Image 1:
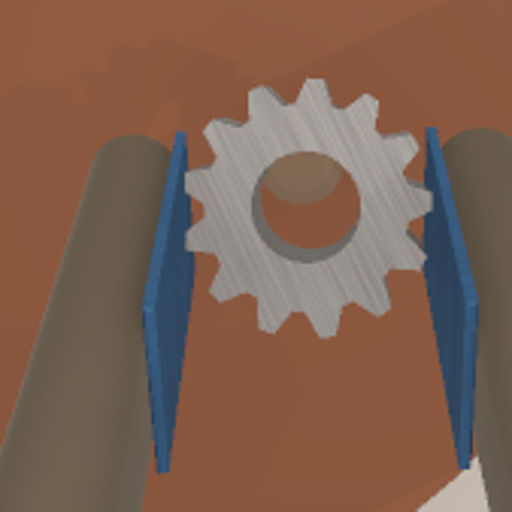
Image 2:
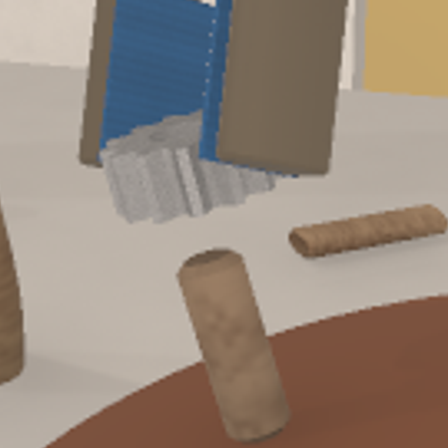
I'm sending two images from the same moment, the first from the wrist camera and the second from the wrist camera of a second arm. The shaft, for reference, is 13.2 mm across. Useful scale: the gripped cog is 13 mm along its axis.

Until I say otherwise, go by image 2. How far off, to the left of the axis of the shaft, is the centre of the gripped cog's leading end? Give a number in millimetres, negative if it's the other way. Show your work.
Leading end at (202,192), shaft at (206,257)
Gap along the axis ≈ 11.5 mm
Pushed straight on, it lands at (219,248)
Its miss has a component of 14.8 px to the right
Scale that way ≈ 5.22 px/mm
Offset = 14.8 / 5.22 = 2.8 mm
Final answer: -2.8
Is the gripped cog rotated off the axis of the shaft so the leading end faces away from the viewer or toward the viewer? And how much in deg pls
2° away
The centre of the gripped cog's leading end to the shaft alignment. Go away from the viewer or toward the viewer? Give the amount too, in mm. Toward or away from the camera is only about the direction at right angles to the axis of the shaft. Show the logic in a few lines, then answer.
Leading end at (202,192), shaft at (206,257)
Gap along the axis ≈ 11.5 mm
Pushed straight on, it lands at (219,248)
Its miss has a component of 4.5 px away from the viewer
Scale that way ≈ 1.29 px/mm
Offset = 4.5 / 1.29 = 3.5 mm
Final answer: 3.5 mm toward
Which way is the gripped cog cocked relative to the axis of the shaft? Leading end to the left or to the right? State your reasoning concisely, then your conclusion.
Leading end at (202,192)
10 mm back along its center line: (189,143)
If it were straight, that would be at (187,143)
The difference has a component of 1.7 px to the right
At about 5.32 px/mm, that's 1.7 / 5.32 = 0.3 mm
Its tail end leans asin(0.3 / 10) = 2° that way, so its leading end points to the left
Final answer: left
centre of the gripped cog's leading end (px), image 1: (310,197)
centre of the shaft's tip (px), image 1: (300,161)
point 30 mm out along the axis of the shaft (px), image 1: (300,176)
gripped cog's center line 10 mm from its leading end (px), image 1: (307,204)
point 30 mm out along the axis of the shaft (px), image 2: (159,107)
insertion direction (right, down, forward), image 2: [0.26, 0.92, 0.30]
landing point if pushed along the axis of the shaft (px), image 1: (310,190)
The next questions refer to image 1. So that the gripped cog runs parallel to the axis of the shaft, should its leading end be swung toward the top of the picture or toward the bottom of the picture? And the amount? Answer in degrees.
0°
